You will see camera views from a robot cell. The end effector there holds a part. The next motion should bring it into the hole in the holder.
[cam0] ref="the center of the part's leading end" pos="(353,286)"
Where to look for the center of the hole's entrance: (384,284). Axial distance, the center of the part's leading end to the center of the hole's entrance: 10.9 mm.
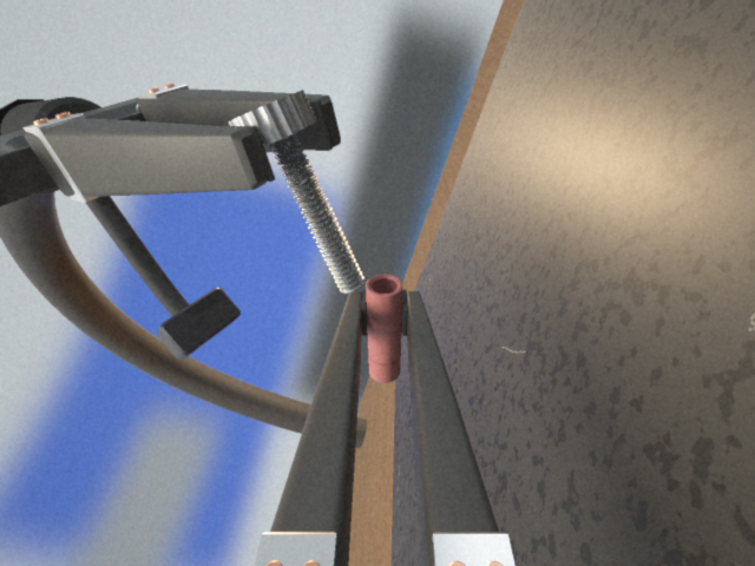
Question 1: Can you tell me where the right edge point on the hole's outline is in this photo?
(397,283)
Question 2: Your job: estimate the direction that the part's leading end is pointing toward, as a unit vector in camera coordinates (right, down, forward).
[0.36, 0.82, 0.44]
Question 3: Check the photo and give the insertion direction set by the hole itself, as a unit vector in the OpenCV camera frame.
[0.00, 0.80, 0.60]
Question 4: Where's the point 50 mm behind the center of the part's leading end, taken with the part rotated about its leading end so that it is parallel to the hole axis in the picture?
(344,150)
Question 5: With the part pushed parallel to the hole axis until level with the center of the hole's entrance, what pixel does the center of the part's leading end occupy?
(354,308)
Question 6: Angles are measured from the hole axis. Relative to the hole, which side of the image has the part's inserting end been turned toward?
Right
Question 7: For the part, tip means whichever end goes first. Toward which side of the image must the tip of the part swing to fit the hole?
Left
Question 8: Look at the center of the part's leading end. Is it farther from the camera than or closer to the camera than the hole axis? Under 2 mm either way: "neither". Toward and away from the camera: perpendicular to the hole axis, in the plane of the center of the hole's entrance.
closer
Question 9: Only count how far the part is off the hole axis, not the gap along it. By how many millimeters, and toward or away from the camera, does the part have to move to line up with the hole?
15 mm away from the camera.
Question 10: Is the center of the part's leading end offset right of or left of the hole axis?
left
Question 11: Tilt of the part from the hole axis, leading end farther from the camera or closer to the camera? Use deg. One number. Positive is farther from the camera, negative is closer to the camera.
-10.0
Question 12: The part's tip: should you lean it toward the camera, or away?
away
